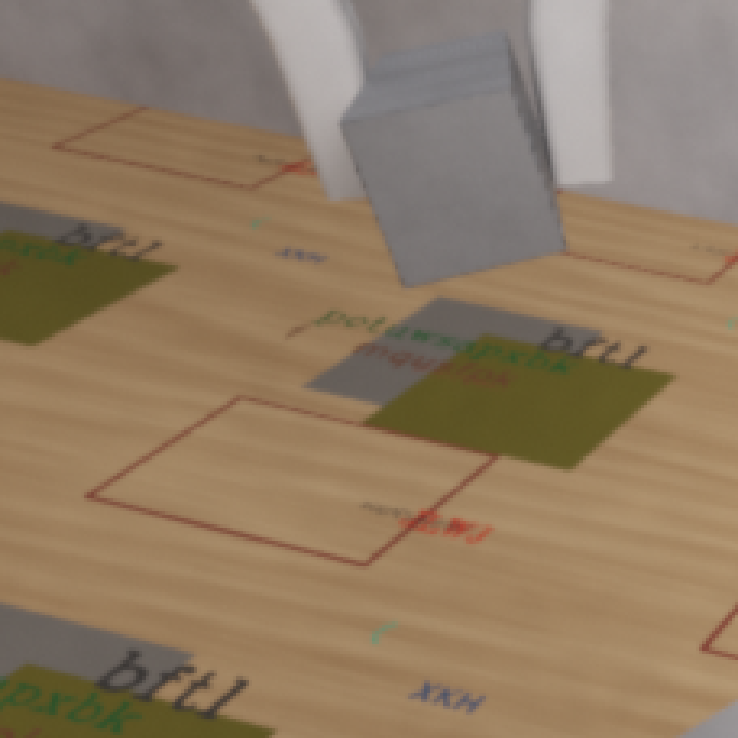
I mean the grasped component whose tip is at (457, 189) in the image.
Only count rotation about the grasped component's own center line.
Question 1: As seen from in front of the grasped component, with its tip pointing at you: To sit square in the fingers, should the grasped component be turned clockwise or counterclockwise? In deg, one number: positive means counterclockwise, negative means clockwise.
-9
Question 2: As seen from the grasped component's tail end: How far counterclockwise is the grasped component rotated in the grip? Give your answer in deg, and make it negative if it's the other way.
-9
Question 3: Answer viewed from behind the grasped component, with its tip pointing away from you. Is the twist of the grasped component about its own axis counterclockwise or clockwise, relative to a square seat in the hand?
clockwise
